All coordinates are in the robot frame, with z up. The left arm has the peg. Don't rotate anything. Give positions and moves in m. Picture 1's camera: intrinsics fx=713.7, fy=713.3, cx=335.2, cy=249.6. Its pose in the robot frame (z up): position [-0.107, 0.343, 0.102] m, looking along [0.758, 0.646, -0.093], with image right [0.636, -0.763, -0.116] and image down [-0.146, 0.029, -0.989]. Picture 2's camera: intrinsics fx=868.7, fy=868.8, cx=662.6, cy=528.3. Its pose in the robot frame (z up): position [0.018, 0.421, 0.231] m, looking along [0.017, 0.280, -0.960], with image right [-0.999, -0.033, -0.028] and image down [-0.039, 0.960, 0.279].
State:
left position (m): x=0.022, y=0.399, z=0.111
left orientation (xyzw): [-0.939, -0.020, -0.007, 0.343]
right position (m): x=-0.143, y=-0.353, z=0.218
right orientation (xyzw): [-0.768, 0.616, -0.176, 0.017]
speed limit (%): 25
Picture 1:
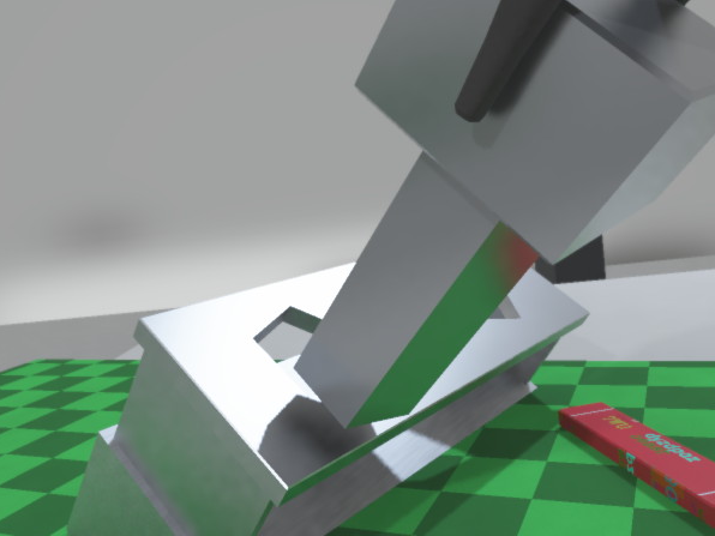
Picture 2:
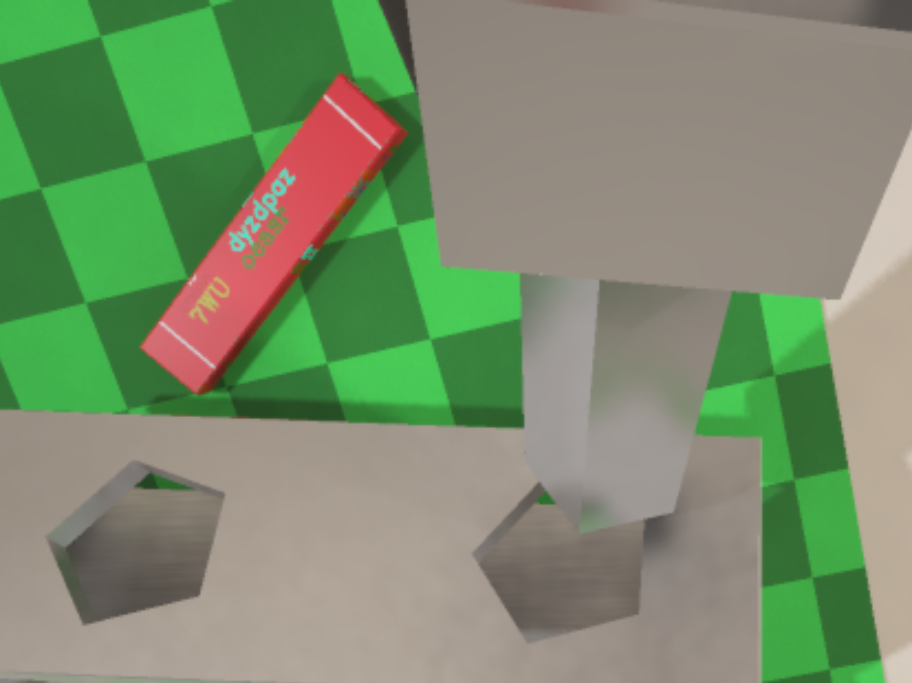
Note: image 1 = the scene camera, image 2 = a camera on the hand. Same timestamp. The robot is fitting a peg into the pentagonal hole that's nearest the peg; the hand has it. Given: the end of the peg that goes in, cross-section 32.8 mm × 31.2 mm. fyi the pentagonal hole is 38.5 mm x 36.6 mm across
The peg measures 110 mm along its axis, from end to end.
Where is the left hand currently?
x=0.022, y=0.399, z=0.111
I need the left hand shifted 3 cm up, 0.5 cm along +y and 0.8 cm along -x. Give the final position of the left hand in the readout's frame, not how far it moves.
x=0.014, y=0.404, z=0.141
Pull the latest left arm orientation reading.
[-0.939, -0.020, -0.007, 0.343]
